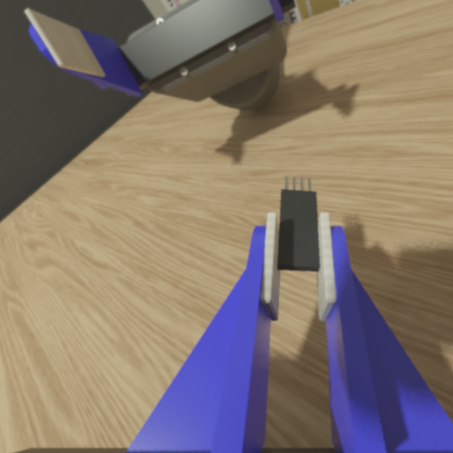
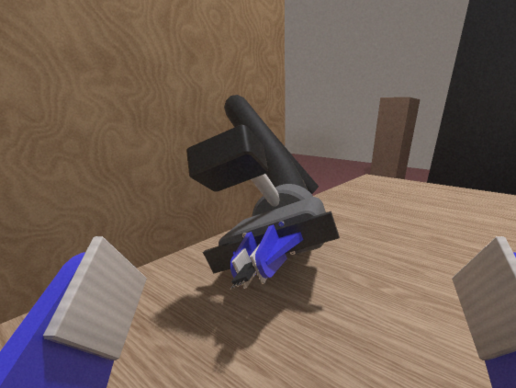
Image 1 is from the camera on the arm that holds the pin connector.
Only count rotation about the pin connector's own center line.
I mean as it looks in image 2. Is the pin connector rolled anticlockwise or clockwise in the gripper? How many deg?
Anticlockwise, 5.8°
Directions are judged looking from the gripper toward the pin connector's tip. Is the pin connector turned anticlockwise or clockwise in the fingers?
Clockwise
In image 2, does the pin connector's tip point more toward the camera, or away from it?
Toward
